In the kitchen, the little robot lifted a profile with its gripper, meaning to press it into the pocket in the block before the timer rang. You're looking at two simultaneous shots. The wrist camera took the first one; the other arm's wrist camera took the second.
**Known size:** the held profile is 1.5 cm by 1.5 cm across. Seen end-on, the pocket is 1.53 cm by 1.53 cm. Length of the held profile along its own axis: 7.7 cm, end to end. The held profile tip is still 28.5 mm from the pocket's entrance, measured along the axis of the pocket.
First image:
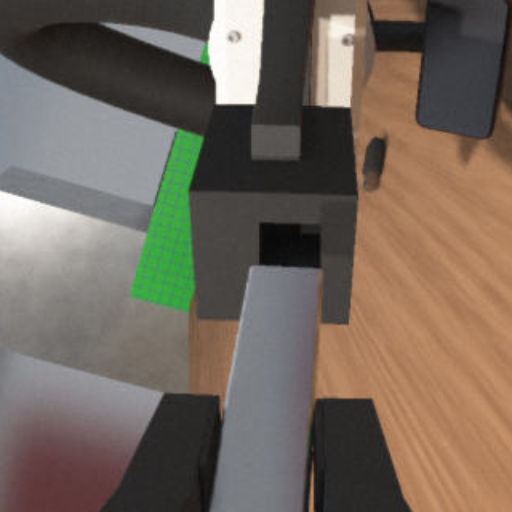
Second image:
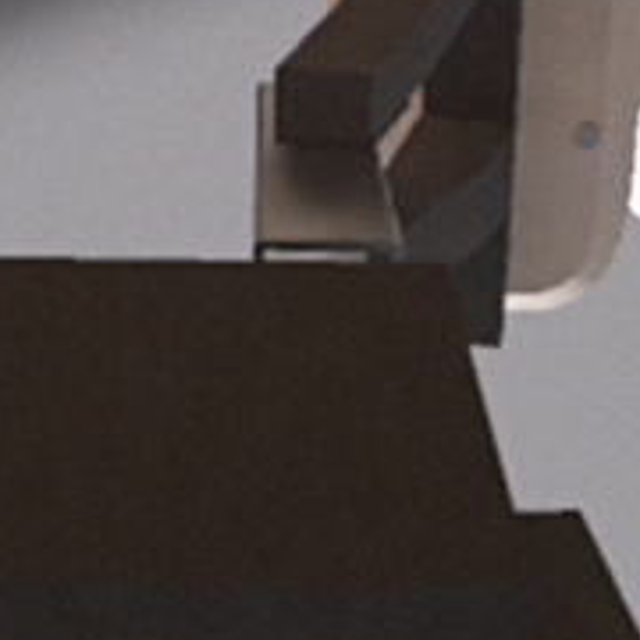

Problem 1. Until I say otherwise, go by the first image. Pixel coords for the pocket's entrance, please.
(290, 250)

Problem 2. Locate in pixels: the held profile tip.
(285, 296)

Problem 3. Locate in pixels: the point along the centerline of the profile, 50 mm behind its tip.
(263, 484)

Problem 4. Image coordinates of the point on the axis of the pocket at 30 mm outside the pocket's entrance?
(286, 328)

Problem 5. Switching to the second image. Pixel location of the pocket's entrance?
(250, 431)

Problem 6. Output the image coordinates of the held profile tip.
(326, 312)

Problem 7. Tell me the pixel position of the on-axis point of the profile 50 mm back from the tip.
(313, 182)

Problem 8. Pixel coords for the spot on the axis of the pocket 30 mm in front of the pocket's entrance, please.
(253, 304)

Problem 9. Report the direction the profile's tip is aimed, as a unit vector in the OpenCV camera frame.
[-0.01, 0.28, -0.96]

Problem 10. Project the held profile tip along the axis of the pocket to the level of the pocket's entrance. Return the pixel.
(337, 434)

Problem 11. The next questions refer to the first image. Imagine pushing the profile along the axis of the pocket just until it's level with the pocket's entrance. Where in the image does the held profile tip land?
(290, 224)

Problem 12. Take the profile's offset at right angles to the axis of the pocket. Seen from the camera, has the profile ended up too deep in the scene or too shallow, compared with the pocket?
Too shallow

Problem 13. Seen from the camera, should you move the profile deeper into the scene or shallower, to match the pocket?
Deeper

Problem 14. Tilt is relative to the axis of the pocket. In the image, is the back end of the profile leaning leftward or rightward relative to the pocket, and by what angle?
Leftward, 2°

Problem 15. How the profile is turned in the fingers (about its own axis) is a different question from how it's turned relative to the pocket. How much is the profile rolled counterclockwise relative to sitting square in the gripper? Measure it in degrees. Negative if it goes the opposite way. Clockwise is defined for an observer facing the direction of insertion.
0

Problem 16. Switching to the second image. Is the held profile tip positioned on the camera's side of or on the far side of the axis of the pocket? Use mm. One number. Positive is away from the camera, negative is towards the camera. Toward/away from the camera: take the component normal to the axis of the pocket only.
+0.5
